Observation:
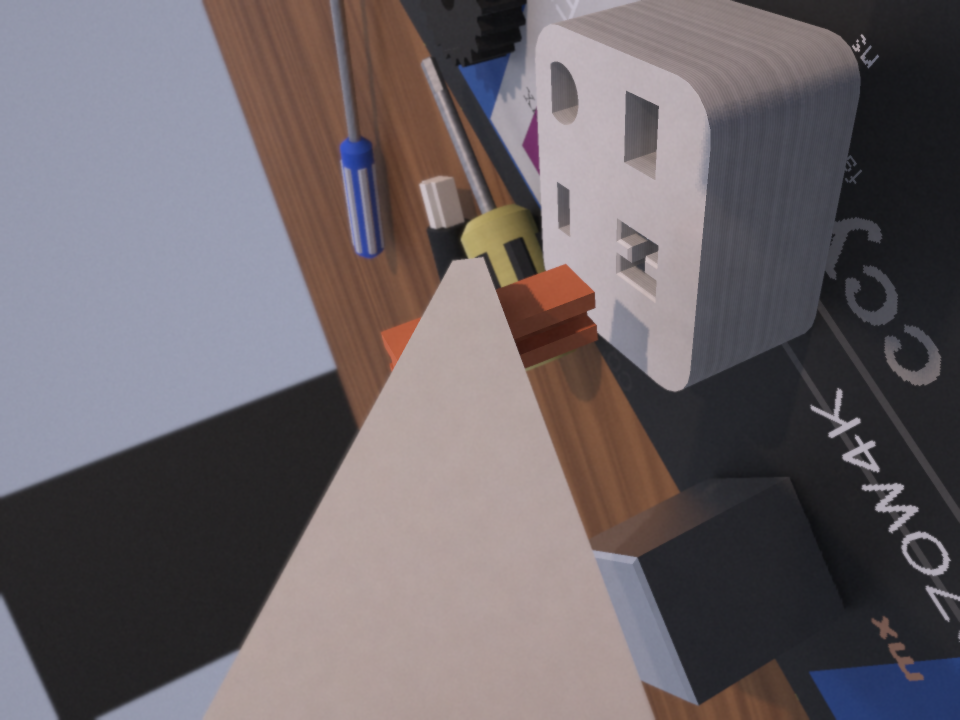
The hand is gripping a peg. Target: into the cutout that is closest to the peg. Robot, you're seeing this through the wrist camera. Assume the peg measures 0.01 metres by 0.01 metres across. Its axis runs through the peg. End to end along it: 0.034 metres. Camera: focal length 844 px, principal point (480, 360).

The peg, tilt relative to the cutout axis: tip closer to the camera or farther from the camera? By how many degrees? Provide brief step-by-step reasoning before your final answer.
Tip at (581, 301)
10 mm back along its center line: (528, 321)
If it were straight, that would be at (531, 321)
The difference has a component of 2.6 px farther from the camera
At about 2.4 px/mm, that's 2.6 / 2.4 = 1.1 mm
Its rear end leans asin(1.1 / 10) = 6° that way, so its tip points closer to the camera
Answer: closer, 6°
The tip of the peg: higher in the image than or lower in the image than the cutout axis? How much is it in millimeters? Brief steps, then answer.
Tip at (581, 301), cutout at (636, 260)
Gap along the axis ≈ 11.2 mm
Pushed straight in, it lands at (635, 280)
Its miss has a component of 18.3 px down in the image
Scale that way ≈ 5.8 px/mm
Offset = 18.3 / 5.8 = 3.2 mm
Answer: lower, 3.2 mm
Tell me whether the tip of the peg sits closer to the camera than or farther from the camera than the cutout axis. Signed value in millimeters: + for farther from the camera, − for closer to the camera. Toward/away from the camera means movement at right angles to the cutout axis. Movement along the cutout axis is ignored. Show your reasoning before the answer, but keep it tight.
Tip at (581, 301), cutout at (636, 260)
Gap along the axis ≈ 11.2 mm
Pushed straight in, it lands at (635, 280)
Its miss has a component of 7.7 px farther from the camera
Scale that way ≈ 3.07 px/mm
Offset = 7.7 / 3.07 = 2.5 mm
Answer: 2.5
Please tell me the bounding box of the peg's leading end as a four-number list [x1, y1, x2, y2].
[565, 263, 597, 339]
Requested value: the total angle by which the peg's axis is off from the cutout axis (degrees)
6°
